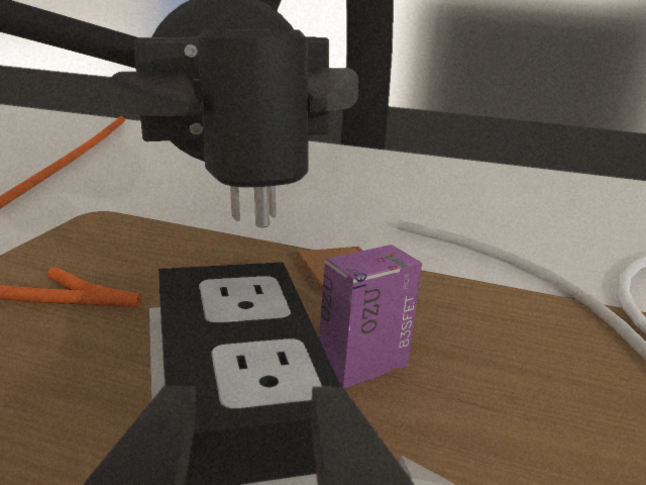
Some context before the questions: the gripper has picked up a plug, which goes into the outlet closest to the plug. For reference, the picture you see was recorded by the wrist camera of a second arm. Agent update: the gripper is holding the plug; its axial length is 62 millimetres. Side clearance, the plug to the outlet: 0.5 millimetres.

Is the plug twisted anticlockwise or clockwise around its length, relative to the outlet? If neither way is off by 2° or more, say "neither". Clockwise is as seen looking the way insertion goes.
Anticlockwise
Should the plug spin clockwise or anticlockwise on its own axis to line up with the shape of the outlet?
Clockwise
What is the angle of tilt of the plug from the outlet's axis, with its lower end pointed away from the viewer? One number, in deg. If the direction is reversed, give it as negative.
-5
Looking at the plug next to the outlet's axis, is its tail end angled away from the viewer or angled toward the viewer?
Away
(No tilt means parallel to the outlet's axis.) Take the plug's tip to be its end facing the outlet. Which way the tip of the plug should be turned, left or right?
It should be turned to the left.
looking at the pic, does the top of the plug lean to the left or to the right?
left
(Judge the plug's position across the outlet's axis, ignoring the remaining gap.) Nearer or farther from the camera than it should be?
nearer
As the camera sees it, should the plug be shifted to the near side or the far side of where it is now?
the far side
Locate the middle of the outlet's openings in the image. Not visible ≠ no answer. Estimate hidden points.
[243, 297]
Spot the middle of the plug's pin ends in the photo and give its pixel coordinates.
[257, 221]
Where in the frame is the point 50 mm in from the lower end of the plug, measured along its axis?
[252, 68]
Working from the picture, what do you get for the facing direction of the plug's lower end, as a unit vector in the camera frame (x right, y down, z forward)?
[0.00, 0.95, 0.32]
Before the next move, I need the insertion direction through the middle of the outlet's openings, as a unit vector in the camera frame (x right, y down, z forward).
[-0.06, 0.92, 0.40]
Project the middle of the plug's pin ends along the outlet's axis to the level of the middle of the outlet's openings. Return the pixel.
[255, 302]
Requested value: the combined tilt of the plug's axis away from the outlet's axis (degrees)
6°
